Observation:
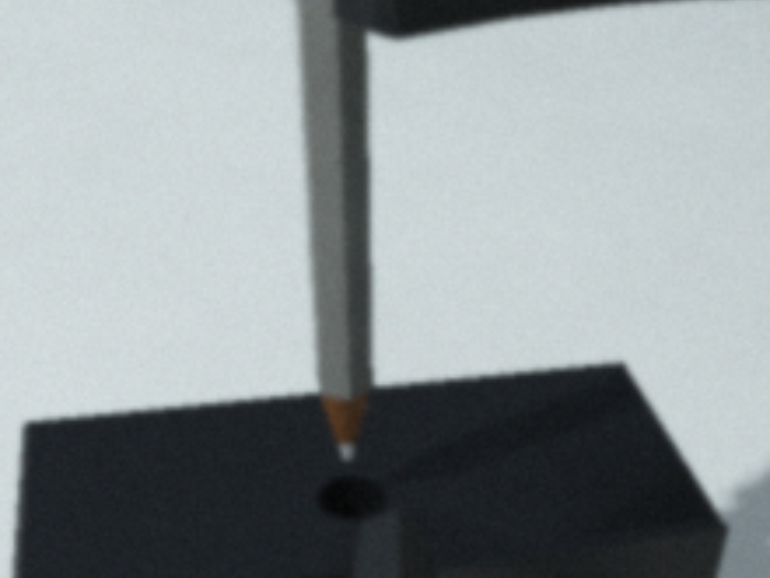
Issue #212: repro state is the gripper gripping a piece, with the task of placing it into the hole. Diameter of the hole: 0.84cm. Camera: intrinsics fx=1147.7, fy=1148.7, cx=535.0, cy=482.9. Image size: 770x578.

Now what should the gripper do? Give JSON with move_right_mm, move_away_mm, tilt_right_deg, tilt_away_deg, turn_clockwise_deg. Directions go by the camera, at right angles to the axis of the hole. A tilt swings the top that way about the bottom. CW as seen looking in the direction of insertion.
{"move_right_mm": 0.4, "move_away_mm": 0.1, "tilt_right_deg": 0, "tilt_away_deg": 0, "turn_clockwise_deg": 0}
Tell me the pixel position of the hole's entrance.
(352, 497)
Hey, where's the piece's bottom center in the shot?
(347, 458)
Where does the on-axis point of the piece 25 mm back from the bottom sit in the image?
(340, 273)
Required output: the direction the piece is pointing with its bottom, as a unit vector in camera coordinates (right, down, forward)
[-0.08, 0.77, 0.63]
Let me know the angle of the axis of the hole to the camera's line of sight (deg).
50
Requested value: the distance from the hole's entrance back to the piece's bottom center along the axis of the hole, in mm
6.2
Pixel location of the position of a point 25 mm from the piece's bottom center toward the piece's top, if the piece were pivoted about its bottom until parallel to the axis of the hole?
(341, 273)
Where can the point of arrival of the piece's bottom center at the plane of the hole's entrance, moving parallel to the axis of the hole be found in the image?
(348, 498)
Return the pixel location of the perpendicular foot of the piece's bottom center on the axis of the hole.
(351, 457)
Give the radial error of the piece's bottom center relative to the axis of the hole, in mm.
0.5
